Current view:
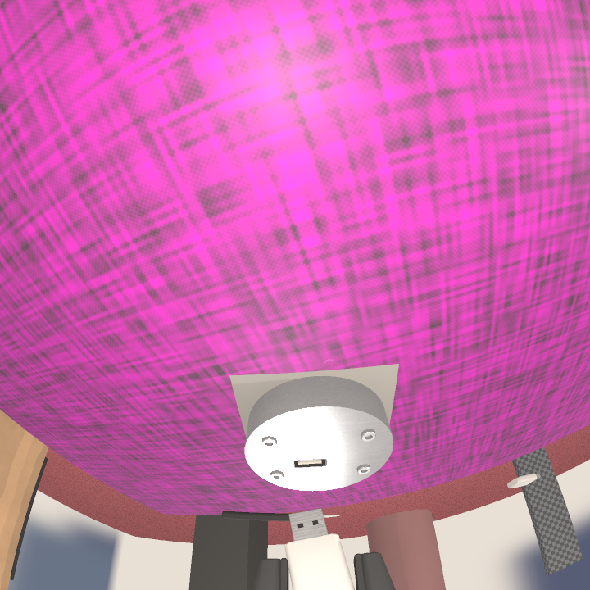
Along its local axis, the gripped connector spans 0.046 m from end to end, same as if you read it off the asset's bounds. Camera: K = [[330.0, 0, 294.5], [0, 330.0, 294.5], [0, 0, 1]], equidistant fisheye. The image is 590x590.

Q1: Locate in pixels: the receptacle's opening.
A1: (309, 463)

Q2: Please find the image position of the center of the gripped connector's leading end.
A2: (305, 513)

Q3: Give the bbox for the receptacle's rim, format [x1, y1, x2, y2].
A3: [293, 459, 325, 467]

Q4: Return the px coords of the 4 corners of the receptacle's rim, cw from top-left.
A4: (293, 460), (325, 459), (325, 465), (294, 467)

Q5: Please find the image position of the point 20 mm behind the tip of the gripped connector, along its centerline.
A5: (316, 561)

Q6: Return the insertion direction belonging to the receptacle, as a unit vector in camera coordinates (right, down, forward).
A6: [-0.01, -0.46, 0.89]

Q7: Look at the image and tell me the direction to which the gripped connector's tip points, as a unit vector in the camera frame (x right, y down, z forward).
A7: [-0.17, -0.43, 0.89]

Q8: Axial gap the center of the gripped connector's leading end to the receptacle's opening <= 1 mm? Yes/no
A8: No

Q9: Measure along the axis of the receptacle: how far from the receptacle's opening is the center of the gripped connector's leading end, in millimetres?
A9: 23.3 mm

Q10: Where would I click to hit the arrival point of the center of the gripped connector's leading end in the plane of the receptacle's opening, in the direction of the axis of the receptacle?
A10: (303, 463)

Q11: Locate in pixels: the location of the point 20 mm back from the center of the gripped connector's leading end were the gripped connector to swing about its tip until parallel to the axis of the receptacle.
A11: (306, 562)
